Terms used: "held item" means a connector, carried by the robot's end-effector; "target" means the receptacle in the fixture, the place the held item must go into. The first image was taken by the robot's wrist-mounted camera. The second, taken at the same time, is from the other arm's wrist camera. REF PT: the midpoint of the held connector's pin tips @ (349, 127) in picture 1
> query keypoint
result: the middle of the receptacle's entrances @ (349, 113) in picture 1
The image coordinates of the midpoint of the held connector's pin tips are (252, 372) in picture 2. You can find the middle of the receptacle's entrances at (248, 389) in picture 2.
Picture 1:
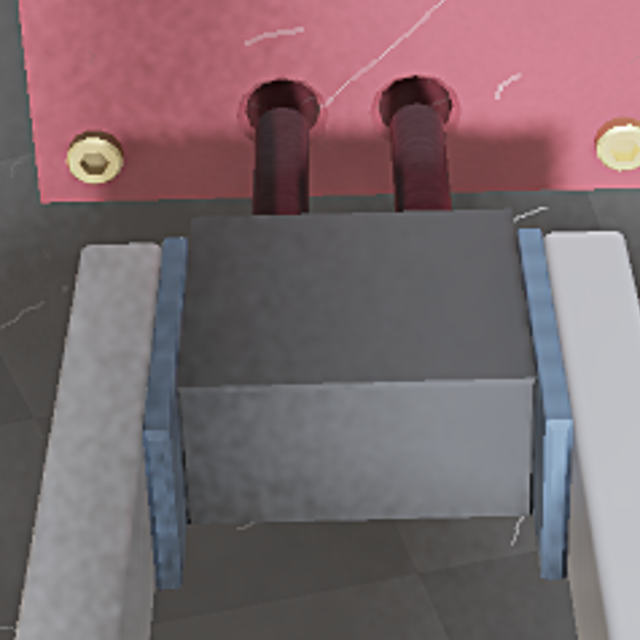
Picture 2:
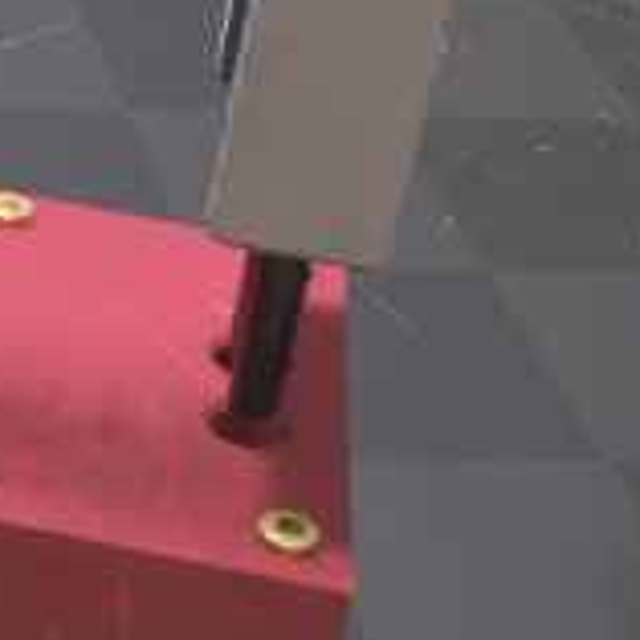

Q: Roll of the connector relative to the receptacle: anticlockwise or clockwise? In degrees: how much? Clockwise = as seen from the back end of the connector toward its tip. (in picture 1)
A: 0°
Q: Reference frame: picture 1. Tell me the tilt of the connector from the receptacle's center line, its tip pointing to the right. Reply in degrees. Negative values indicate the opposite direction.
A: 0
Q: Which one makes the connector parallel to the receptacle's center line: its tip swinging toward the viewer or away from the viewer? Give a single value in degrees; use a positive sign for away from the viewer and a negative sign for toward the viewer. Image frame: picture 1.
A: 0
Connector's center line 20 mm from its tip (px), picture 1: (353, 285)
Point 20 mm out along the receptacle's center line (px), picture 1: (352, 267)
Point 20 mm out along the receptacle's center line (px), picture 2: (290, 201)
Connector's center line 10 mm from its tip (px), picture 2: (273, 279)
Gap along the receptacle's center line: 2.0 mm
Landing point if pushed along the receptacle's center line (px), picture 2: (249, 389)
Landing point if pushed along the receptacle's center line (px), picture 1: (349, 113)
